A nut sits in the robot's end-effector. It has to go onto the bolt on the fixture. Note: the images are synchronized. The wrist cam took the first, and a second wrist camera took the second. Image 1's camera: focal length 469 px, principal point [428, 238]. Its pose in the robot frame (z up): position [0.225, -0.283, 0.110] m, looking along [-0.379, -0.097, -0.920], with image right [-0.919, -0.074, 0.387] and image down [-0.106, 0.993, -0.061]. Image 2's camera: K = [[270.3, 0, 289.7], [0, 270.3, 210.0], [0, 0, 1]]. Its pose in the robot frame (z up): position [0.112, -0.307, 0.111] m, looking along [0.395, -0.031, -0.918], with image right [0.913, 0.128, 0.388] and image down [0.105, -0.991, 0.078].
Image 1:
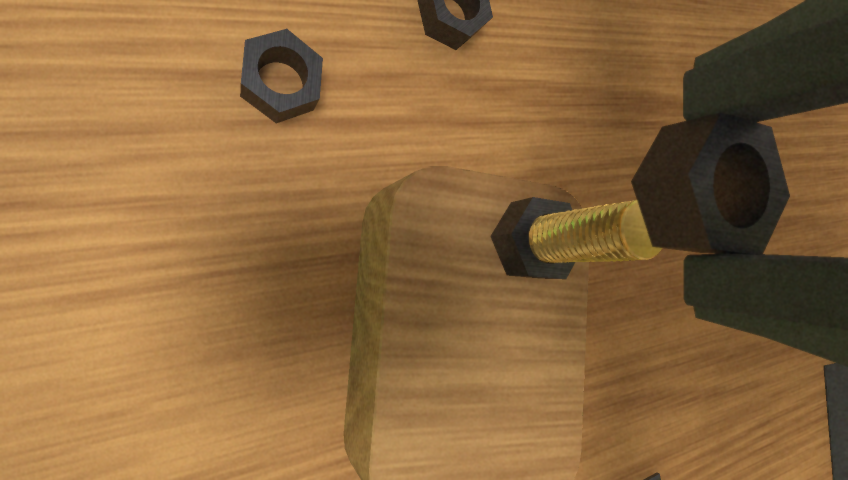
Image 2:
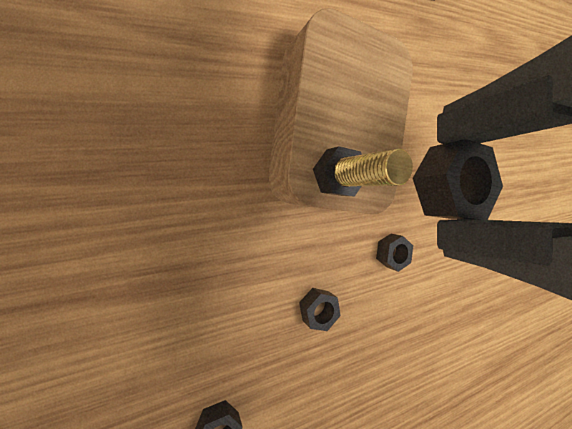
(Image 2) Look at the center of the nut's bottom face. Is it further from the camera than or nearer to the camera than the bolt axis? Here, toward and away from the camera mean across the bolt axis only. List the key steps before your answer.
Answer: Image 2: leading end at [440, 183], bolt at [399, 167]
Image 1: leading end at [680, 191], bolt at [645, 229]
Let g be the gap along the axis, d the offset away from image 2's camera, and s the offset downward in image 2
s ≈ 4.7 mm
In image 2 it looks 8.7 mm out along the axis: 0.71 g + 0.71 d - 0.03 s = 8.7
In image 1 it looks 4.8 mm out along the axis: 0.74 g - 0.67 d - 0.01 s = 4.8
Solving: g = 9.4 mm, d = 3.1 mm
So: further
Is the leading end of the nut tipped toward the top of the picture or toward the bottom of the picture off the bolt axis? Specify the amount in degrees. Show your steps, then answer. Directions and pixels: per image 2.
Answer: Leading end at [440, 183]
10 mm back along its center line: [483, 179]
If it were straight, that would be at [483, 183]
The difference has a component of 3.4 px toward the top of the picture
At about 4.9 px/mm, that's 3.4 / 4.9 = 0.7 mm
Its tail end leans asin(0.7 / 10) = 4° that way, so its leading end points toward the bottom of the picture
So: down, 4°
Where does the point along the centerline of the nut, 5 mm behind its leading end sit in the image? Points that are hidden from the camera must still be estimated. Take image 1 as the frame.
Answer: [714, 188]
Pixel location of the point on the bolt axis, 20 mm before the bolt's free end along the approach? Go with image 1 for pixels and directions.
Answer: [783, 215]
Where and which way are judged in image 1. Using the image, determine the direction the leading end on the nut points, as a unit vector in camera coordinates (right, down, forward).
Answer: [-0.39, -0.01, 0.92]
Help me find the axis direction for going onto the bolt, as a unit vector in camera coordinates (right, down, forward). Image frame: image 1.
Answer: [-0.39, 0.06, 0.92]
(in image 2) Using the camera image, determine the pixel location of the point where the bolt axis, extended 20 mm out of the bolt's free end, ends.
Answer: [477, 160]
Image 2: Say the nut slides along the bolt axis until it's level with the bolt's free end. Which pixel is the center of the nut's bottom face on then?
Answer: [409, 184]
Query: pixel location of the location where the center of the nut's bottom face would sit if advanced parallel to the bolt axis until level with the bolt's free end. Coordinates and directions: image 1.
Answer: [626, 200]
